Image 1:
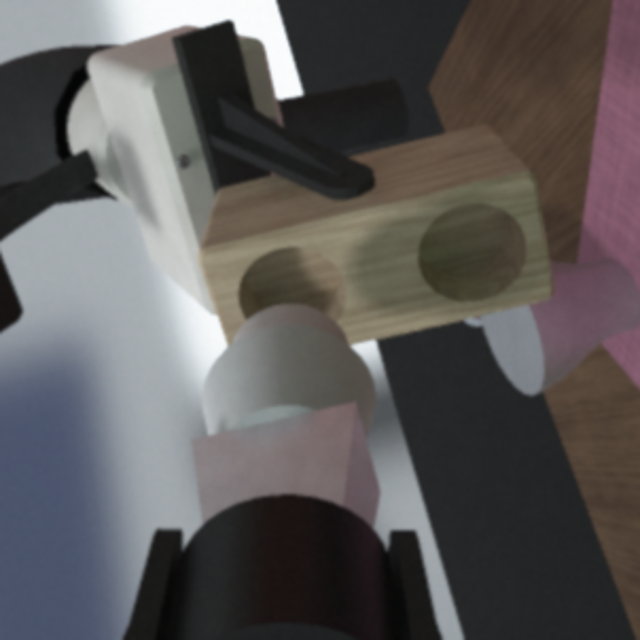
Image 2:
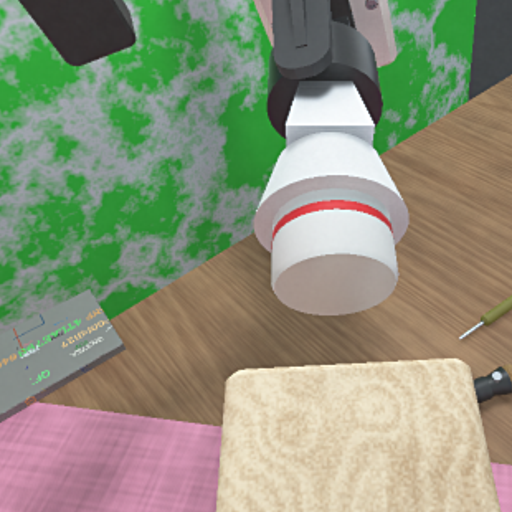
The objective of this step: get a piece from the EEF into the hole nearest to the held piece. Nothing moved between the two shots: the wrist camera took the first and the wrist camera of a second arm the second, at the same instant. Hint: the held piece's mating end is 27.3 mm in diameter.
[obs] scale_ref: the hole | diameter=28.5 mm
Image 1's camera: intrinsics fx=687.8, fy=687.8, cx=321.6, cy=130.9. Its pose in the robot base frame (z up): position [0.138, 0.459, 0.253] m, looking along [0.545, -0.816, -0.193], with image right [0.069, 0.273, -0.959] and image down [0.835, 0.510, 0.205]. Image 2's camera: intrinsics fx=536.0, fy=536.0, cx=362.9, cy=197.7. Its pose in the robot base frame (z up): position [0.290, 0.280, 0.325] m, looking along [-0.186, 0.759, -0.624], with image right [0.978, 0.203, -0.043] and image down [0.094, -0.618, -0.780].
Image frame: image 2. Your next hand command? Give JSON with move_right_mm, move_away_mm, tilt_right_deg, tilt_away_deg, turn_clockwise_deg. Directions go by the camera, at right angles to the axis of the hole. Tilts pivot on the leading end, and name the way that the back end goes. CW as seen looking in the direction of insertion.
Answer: {"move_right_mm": 0.0, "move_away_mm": 0.1, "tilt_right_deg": 0, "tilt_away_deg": 0, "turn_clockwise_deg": 0}

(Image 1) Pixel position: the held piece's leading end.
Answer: (290, 353)

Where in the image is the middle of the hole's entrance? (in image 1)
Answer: (292, 296)

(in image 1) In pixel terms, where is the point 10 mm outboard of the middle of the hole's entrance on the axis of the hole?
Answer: (292, 317)

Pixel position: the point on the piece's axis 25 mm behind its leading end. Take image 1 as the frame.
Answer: (288, 431)

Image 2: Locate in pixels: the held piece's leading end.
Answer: (335, 287)

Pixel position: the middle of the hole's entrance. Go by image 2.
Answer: (342, 406)

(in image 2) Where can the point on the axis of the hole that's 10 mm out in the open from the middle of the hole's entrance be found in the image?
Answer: (339, 354)

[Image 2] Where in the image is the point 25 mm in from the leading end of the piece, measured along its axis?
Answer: (330, 196)

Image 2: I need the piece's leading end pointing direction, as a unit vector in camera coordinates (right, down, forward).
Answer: [0.08, 0.77, -0.63]

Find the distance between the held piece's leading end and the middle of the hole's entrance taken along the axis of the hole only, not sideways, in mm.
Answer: 25

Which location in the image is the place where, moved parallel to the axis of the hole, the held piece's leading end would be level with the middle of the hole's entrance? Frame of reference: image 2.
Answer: (343, 406)

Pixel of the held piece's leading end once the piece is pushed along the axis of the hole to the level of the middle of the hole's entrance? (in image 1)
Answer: (292, 296)
